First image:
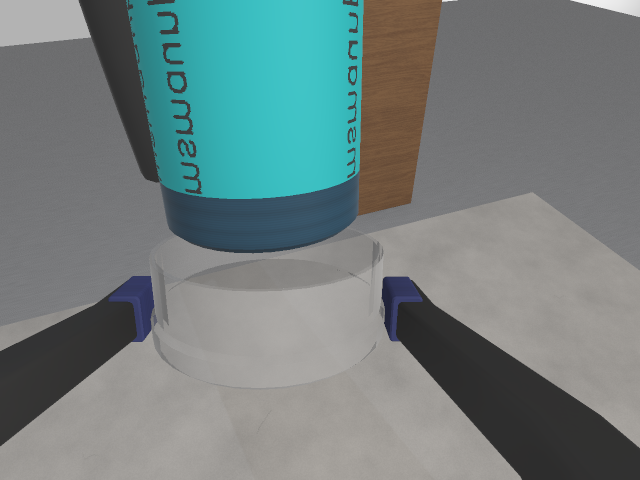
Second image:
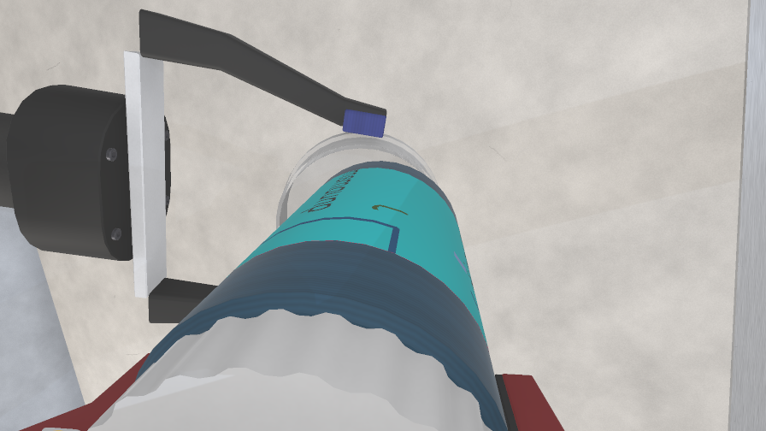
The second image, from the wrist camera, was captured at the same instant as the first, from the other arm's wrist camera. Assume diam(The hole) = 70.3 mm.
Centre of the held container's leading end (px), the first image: (265, 214)
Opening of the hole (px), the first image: (270, 245)
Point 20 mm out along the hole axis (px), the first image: (268, 184)
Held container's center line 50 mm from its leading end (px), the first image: (253, 51)
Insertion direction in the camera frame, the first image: [-0.01, 0.96, 0.29]
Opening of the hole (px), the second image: (361, 229)
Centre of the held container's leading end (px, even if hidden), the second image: (381, 235)
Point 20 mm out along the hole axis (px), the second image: (360, 249)
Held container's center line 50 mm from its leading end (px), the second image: (363, 294)
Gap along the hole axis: 8.5 mm
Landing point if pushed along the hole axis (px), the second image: (380, 227)
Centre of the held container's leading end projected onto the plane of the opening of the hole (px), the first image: (266, 238)
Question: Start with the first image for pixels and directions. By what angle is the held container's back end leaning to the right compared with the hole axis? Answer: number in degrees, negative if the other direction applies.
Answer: -3
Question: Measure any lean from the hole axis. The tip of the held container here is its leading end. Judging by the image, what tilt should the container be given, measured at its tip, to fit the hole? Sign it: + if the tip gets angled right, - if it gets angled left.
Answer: -3°
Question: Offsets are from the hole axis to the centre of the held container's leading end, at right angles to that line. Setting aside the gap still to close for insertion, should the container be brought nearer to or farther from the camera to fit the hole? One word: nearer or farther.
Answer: nearer
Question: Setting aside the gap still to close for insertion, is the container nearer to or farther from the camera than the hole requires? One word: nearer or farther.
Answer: farther
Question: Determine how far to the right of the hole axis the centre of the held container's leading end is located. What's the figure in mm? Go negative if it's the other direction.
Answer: -1.3
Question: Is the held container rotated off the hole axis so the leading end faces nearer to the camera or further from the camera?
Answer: Further
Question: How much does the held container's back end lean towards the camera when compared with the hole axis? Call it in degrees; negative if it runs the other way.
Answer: 8
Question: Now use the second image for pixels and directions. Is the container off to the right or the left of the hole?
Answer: It's off to the right.
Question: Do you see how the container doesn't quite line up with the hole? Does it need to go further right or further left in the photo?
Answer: It needs to go further left.
